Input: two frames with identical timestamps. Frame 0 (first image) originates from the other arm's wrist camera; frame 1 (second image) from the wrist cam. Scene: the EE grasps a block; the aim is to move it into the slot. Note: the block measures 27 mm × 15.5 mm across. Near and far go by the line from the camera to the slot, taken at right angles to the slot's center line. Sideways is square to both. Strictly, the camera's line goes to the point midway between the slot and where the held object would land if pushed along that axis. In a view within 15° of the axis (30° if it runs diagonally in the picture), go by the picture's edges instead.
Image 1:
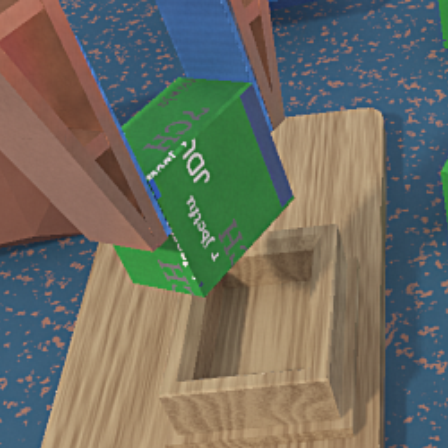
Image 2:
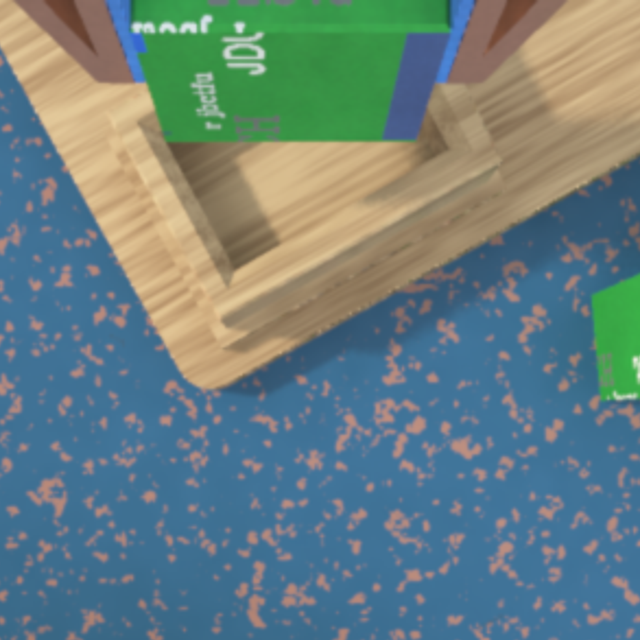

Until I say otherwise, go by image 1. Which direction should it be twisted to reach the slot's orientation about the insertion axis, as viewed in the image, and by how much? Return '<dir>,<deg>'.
counterclockwise,28.6
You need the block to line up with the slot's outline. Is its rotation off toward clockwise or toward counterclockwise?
It's off toward clockwise.
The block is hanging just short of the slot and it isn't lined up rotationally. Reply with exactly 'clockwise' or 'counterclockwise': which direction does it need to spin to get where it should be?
counterclockwise
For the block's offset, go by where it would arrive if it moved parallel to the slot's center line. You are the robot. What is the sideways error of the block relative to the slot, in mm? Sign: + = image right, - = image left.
-2.4 mm
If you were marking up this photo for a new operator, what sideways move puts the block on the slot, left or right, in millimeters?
Right, 2.4 mm
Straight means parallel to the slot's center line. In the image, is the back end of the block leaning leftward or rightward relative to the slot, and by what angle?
Leftward, 3.6°
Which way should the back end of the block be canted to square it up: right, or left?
It should be canted right.
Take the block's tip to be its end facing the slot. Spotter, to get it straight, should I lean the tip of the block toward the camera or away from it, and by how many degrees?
Away from the camera, 5.9°
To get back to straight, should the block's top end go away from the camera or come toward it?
Toward
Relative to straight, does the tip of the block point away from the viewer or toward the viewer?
toward
